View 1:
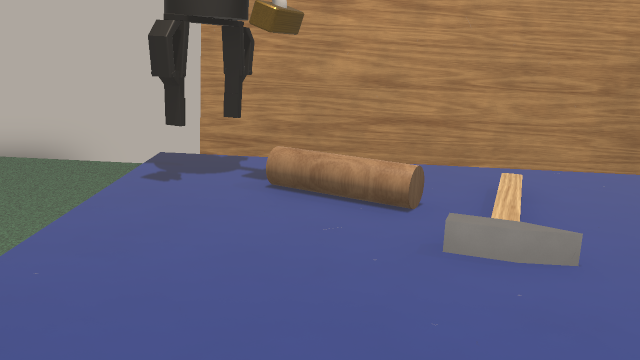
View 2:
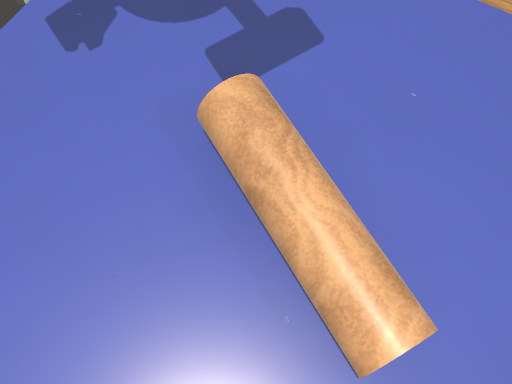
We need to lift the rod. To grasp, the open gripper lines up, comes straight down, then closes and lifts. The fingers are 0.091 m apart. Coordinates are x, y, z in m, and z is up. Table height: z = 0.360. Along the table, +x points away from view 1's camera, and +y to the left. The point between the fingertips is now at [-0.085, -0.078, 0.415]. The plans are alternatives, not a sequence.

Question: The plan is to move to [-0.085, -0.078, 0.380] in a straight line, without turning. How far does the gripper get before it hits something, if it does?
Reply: All the way

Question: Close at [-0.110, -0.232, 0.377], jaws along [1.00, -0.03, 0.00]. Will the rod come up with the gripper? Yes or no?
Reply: No

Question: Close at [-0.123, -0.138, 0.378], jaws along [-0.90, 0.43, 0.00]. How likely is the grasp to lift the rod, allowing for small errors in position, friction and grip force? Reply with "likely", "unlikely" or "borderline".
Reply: unlikely

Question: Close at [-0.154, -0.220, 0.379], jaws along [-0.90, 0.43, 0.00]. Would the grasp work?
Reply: Yes.

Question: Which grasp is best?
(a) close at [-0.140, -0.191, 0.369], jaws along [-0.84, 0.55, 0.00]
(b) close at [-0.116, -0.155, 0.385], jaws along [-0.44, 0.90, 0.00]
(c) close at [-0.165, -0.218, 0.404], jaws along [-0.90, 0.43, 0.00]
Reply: (a)

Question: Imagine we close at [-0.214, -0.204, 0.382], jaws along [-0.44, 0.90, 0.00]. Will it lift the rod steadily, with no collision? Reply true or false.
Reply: false

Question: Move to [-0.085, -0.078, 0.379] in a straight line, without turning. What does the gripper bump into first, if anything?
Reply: Nothing

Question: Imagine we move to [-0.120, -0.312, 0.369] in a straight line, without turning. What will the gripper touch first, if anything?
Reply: The rod

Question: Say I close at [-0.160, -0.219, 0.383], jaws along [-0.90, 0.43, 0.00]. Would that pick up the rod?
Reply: Yes.

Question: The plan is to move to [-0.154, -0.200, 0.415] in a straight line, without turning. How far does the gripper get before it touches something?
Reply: All the way
